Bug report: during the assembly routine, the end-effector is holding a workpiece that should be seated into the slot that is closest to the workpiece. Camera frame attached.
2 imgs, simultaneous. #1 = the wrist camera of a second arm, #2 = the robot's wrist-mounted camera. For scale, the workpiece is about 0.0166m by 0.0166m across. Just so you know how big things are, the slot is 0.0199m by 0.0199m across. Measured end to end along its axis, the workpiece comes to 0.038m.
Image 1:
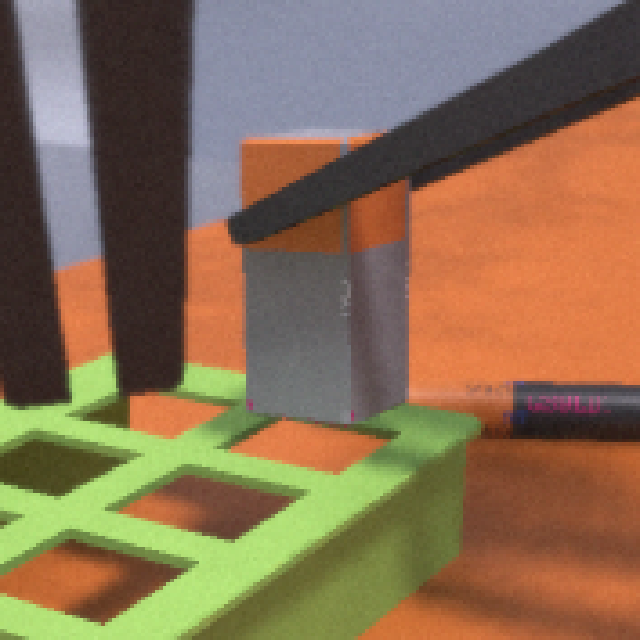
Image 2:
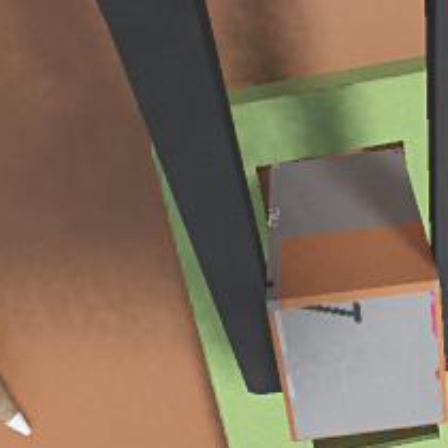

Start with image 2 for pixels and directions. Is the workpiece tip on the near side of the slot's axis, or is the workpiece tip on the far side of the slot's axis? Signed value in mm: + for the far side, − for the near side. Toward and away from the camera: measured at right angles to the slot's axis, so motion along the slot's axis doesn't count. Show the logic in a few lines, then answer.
Image 2: tip at [343, 215], slot at [341, 225]
Image 1: tip at [328, 410], slot at [308, 440]
Let g be the gap along the axis, d the offset away from image 2's camera, and s the offset to the right in image 2
s ≈ 0.6 mm
In image 2 it looks -1.1 mm out along the axis: 0.33 g + 0.94 d - 0.01 s = -1.1
In image 1 it looks 4.4 mm out along the axis: 0.94 g + 0.12 d - 0.32 s = 4.4
Solving: g = 5.3 mm, d = -3.0 mm
Answer: -3.0
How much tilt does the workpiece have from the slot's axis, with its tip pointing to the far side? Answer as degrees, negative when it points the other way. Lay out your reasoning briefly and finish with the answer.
If it were straight, the workpiece would be seen about 19° from end-on
It's seen about 23° from end-on
Its tail end leans 23 - 19 = 4° to the far side, so its tip points to the near side
Answer: -4
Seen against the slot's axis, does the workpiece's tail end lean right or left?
left
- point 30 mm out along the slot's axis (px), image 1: [313, 235]
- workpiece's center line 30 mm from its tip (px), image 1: [326, 196]
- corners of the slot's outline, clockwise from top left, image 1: [213, 448], [283, 409], [402, 432], [337, 474]
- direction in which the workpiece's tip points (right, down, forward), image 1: [0.05, 0.96, 0.28]
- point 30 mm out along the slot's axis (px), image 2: [369, 311]
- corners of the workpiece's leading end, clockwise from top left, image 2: [276, 166], [395, 152], [405, 261], [294, 275]
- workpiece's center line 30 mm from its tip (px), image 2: [357, 327]
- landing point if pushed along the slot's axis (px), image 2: [339, 203]
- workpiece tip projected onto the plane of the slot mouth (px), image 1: [327, 444]
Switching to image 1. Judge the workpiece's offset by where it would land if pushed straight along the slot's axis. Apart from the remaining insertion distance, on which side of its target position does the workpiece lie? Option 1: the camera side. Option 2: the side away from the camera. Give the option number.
1
